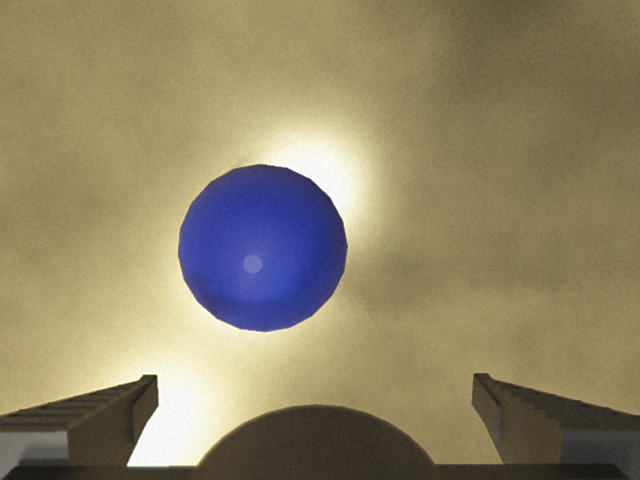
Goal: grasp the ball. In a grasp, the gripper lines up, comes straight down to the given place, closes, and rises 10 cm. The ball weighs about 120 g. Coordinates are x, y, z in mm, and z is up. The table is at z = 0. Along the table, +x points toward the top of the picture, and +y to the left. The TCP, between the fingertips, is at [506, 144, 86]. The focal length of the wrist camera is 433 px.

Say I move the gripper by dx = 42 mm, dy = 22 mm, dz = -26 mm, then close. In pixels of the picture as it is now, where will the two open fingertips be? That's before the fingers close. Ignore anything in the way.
[120, 255] and [396, 255]

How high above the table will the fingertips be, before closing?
60 mm

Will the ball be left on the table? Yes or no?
Yes

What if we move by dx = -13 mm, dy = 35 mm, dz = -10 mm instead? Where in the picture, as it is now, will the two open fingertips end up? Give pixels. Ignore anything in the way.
[75, 410] and [364, 409]
